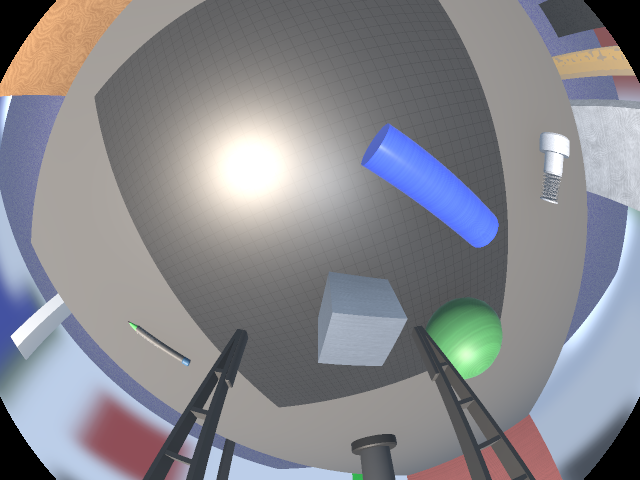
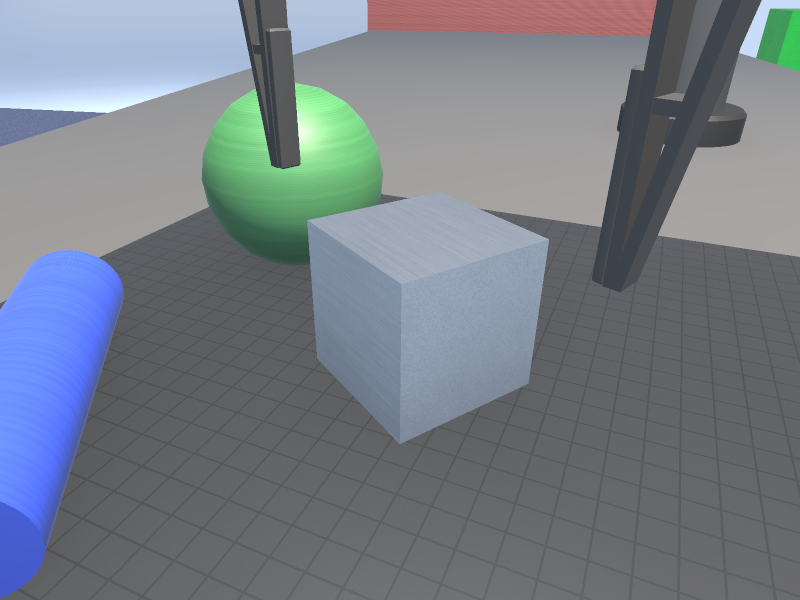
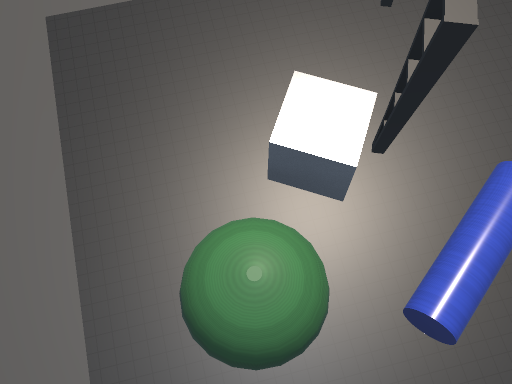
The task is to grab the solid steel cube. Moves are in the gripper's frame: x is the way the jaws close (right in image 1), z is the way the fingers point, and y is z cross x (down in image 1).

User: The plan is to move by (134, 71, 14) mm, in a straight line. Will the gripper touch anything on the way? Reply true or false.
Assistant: true

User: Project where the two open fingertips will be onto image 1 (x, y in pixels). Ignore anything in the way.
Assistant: (442, 372) and (508, 351)

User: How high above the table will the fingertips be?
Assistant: 47 mm
